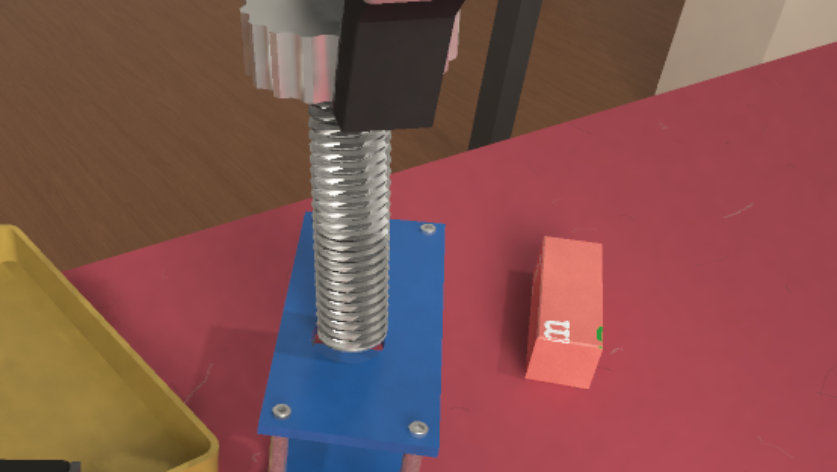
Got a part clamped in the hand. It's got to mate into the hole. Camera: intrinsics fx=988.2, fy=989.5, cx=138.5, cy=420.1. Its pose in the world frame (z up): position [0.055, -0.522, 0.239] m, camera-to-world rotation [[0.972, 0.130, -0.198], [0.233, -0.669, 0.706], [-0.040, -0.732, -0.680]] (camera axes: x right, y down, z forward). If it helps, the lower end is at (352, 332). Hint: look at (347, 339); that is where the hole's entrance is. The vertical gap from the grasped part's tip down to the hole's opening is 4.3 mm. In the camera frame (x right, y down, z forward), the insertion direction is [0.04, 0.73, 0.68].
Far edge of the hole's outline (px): (350, 318)
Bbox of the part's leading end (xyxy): [320, 313, 385, 352]
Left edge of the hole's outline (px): (311, 335)
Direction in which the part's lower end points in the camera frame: [0.15, 0.73, 0.66]
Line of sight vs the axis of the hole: 52 degrees
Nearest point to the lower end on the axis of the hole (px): (349, 327)
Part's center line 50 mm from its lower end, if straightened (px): (373, 174)
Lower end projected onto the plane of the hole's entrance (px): (350, 344)

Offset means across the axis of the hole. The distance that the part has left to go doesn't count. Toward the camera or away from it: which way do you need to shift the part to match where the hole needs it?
Away

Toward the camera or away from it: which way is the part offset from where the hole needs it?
Toward

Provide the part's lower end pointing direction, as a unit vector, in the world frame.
[0.11, 0.01, -0.99]

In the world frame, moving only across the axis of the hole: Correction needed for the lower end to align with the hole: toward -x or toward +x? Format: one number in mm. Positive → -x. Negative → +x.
1.1

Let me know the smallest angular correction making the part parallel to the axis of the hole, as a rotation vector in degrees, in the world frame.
[-1, 7, 0]

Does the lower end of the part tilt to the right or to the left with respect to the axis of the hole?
Right

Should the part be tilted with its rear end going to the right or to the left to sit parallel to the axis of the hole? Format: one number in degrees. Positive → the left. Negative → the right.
-7
